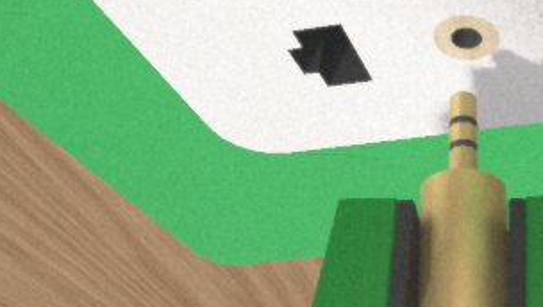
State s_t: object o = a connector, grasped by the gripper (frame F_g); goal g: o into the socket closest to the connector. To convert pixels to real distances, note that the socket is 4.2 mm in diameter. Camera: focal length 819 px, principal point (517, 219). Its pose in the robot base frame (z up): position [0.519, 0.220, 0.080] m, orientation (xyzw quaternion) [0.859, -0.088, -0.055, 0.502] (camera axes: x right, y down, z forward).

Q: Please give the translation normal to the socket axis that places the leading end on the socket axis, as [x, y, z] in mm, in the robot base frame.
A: [0.0, -0.2, 0.0]

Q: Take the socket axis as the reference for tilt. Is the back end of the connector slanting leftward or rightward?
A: It slants rightward.

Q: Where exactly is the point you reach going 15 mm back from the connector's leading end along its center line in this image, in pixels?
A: (463, 198)

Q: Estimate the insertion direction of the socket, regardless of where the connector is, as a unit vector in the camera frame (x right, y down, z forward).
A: [0.01, -0.87, 0.49]

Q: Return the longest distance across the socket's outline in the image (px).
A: 32 px

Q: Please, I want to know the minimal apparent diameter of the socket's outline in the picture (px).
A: 21 px

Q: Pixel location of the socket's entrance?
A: (466, 38)

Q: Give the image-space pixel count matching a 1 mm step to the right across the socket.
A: 7.5

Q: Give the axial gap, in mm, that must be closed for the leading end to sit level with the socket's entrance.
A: 9.9 mm

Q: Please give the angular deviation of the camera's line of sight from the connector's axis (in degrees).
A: 53°

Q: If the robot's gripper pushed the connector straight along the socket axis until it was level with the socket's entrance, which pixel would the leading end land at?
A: (466, 37)

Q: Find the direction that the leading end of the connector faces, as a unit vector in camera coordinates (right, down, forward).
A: [-0.03, -0.88, 0.48]

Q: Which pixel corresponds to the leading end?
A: (463, 96)

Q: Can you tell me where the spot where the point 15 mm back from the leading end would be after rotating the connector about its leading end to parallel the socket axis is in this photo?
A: (458, 197)

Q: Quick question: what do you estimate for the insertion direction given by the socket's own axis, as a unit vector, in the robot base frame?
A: [0.00, 0.00, -1.00]

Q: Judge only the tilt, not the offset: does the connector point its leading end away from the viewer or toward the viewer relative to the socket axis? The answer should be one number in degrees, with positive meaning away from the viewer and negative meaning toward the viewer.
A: -1

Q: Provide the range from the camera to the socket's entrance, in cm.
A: 11.2 cm
